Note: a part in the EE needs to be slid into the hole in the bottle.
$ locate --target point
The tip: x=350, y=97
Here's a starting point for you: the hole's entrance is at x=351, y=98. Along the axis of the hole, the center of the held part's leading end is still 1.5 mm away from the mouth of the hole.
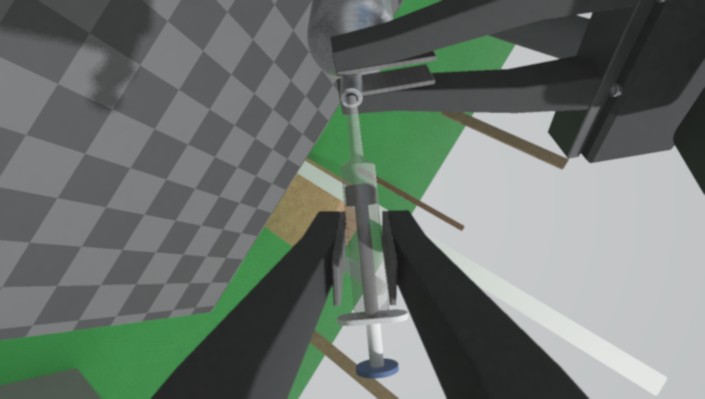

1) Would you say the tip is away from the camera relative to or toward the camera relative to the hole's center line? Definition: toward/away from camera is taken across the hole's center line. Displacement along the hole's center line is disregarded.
Toward

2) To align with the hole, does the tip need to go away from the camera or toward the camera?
Away

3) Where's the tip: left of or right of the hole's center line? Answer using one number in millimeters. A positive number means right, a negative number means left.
0

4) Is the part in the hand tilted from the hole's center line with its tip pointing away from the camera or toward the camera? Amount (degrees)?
Toward, 34.5 degrees

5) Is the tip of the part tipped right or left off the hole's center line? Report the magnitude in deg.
Left, 5.4 degrees

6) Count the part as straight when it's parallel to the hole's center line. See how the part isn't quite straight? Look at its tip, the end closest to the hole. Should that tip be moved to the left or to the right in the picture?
Right
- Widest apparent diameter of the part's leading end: 10 px
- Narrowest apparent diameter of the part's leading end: 4 px
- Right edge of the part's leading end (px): x=355, y=97
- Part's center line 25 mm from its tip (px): x=358, y=172
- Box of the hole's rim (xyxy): [344, 92, 358, 104]
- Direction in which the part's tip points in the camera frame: [-0.09, -0.99, 0.11]
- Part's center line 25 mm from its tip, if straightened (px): x=350, y=148
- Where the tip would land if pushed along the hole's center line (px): x=350, y=95
